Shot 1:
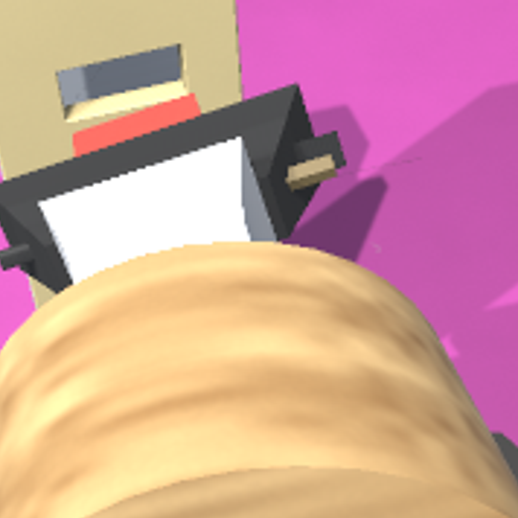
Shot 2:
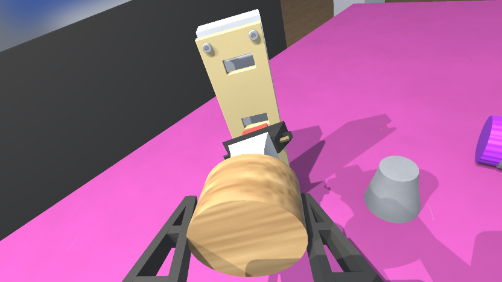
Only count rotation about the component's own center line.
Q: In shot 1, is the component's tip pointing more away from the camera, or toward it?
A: Away
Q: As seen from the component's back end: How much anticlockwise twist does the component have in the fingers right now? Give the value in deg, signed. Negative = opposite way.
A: +23
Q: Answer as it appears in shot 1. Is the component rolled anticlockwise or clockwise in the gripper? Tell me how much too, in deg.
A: 23° anticlockwise
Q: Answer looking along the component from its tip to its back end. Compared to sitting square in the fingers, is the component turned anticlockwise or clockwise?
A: Clockwise
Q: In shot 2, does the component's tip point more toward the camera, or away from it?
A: Away
